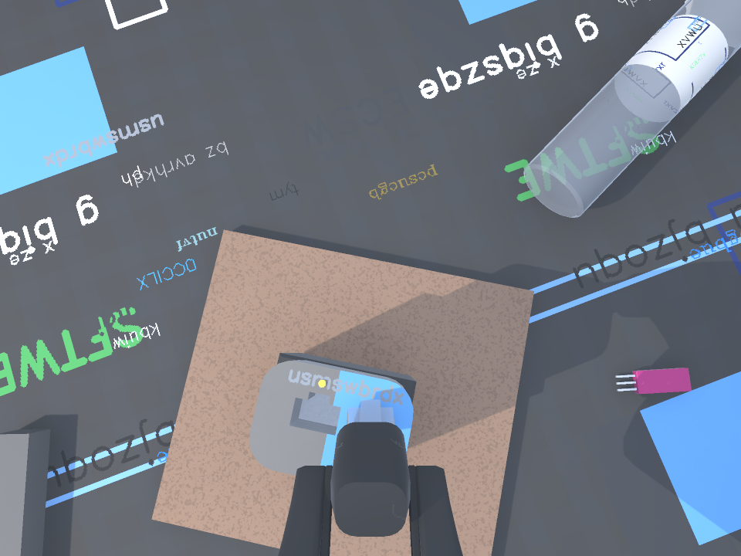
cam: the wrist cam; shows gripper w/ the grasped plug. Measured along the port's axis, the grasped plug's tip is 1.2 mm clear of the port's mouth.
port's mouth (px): (315, 416)

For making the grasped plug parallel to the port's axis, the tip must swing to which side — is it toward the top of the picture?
no

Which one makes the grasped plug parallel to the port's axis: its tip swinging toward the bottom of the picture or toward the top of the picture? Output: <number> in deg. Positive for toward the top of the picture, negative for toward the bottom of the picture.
-18

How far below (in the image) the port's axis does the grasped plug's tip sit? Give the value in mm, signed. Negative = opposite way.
0.5
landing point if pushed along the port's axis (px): (370, 418)

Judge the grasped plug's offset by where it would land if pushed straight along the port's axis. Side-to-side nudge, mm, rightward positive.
-14.6 mm

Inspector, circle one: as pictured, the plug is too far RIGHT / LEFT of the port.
Right
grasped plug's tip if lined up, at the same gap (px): (314, 416)
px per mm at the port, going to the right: 3.8
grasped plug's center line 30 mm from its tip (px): (370, 483)
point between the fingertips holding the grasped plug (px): (370, 469)
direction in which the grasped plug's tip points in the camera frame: [0.00, -0.17, 0.99]

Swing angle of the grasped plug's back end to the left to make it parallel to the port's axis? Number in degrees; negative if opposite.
1

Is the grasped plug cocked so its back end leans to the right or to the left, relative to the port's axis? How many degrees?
right, 1 degree

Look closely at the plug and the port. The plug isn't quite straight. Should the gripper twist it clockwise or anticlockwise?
clockwise

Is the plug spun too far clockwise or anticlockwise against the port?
anticlockwise
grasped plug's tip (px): (370, 419)
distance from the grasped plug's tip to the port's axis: 14.6 mm
